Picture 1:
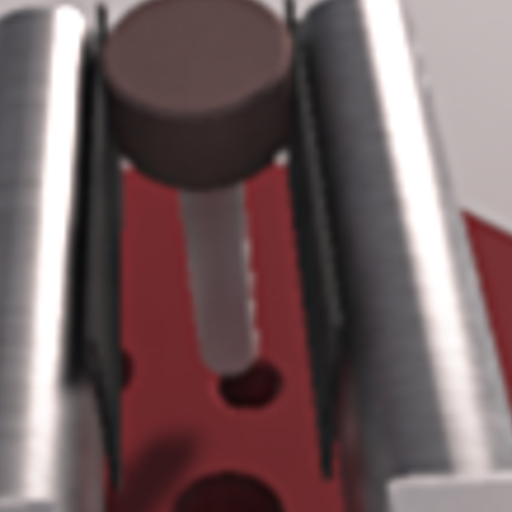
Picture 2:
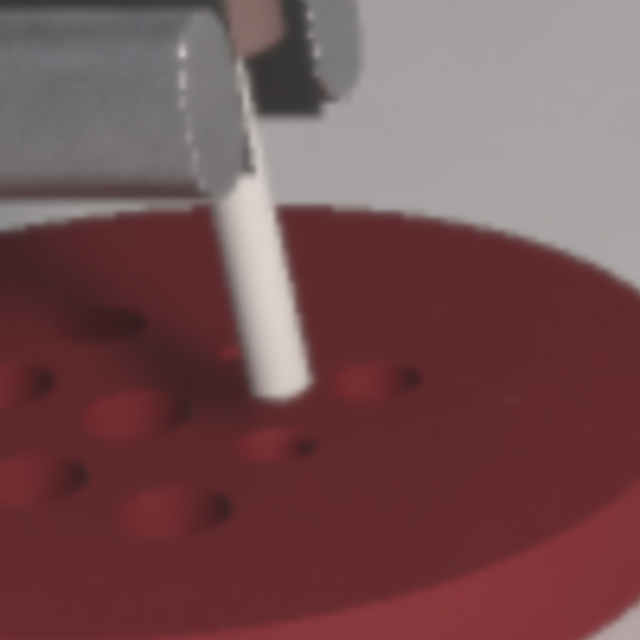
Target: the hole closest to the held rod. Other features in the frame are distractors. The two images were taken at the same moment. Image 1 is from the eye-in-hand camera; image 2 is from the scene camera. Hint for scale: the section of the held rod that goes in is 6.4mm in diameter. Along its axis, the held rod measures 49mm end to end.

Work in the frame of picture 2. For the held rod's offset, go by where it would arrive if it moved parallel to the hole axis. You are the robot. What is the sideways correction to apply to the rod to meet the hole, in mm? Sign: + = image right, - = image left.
-1.0 mm
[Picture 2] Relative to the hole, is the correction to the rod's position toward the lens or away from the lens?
Toward the lens
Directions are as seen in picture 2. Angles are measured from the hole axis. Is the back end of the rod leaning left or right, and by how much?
Left, 7°
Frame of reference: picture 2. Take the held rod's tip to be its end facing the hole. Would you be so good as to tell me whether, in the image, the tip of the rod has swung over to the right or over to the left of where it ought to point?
It has swung 7° over to the right.
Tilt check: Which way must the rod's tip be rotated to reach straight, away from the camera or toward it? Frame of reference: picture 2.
The tip must be rotated 6° away from the camera.
